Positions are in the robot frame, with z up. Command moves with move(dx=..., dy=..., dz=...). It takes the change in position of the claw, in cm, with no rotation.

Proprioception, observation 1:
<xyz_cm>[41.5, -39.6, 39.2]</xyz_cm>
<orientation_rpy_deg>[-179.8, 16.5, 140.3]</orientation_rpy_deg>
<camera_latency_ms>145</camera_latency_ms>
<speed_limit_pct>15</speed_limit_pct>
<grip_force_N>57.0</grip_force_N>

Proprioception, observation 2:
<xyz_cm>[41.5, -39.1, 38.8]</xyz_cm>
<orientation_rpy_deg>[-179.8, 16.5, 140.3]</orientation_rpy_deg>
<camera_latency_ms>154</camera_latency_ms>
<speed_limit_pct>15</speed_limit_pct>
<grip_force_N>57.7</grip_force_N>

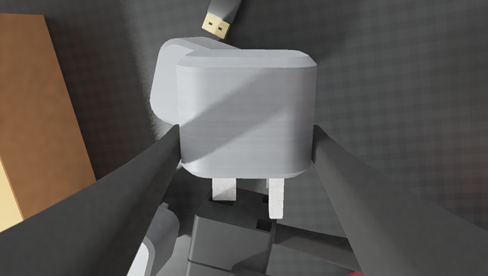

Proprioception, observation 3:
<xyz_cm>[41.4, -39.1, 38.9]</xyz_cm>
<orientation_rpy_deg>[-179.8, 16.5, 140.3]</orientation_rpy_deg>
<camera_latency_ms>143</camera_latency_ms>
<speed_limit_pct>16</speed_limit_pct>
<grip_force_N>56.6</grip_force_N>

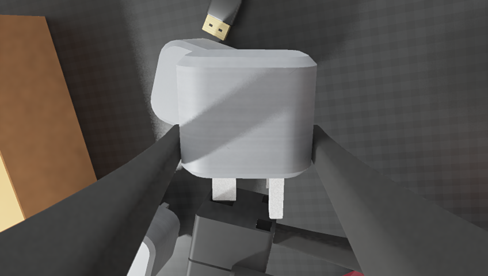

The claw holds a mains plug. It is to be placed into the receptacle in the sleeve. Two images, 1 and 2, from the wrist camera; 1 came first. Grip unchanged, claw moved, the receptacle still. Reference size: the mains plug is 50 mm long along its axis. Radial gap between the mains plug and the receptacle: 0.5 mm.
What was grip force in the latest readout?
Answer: 56.6 N
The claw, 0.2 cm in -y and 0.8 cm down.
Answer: move(dx=0.0, dy=-0.2, dz=-0.8)
